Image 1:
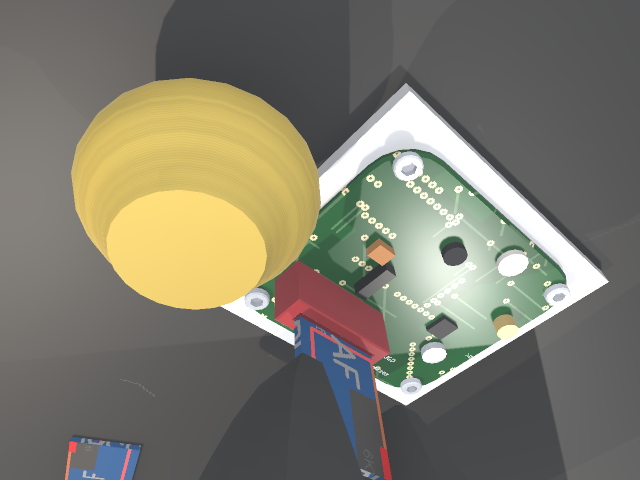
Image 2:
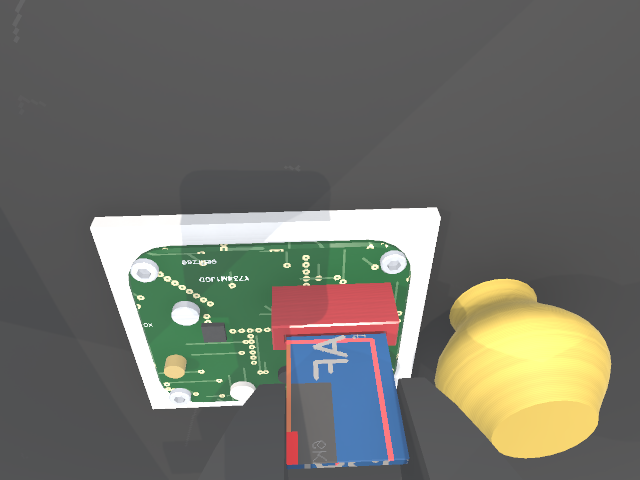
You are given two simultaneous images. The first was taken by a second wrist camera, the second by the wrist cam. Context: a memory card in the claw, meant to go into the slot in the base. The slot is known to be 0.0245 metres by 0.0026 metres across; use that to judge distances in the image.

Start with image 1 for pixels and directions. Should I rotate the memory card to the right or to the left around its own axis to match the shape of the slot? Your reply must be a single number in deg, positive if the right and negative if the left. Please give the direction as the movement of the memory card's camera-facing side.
0

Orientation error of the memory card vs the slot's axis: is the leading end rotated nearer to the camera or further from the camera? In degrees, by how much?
0 degrees

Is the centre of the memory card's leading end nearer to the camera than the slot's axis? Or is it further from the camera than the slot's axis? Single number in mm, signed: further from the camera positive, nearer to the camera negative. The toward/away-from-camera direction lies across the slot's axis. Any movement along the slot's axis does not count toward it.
0

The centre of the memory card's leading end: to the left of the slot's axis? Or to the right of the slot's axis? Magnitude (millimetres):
0 mm

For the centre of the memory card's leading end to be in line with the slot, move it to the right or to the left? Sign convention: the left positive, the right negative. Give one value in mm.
0
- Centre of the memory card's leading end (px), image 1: [334, 338]
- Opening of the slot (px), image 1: [334, 338]
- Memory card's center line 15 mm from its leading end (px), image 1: [339, 391]
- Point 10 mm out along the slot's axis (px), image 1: [338, 371]
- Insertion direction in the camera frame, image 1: [-0.05, -0.63, 0.77]
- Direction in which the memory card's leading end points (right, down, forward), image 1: [-0.06, -0.63, 0.77]
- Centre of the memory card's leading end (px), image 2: [336, 337]
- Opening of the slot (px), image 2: [335, 337]
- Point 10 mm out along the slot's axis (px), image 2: [338, 371]
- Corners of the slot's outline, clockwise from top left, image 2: [284, 335], [385, 331], [384, 338], [285, 342]
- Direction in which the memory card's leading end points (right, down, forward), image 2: [-0.05, -0.63, 0.78]
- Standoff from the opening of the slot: 0 mm
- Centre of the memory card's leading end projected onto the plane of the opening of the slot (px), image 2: [336, 336]
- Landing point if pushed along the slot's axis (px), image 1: [334, 338]

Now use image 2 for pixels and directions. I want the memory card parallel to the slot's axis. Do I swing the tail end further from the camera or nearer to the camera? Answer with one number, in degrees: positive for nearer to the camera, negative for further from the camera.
0
